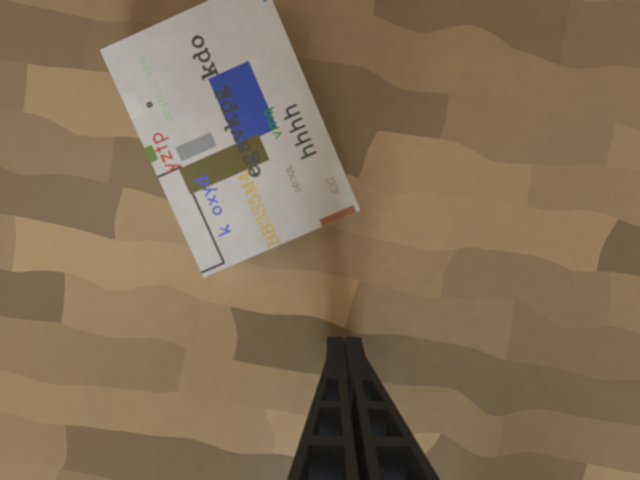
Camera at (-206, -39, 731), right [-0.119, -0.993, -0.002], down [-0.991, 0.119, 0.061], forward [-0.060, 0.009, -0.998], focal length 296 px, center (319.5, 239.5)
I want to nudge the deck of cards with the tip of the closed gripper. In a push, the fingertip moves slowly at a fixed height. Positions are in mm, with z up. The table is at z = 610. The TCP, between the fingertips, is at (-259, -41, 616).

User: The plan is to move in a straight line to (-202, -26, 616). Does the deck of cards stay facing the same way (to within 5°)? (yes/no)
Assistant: yes

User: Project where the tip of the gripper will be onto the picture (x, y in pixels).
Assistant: (286, 218)

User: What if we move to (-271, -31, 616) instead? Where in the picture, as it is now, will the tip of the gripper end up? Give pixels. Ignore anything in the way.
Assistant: (321, 387)
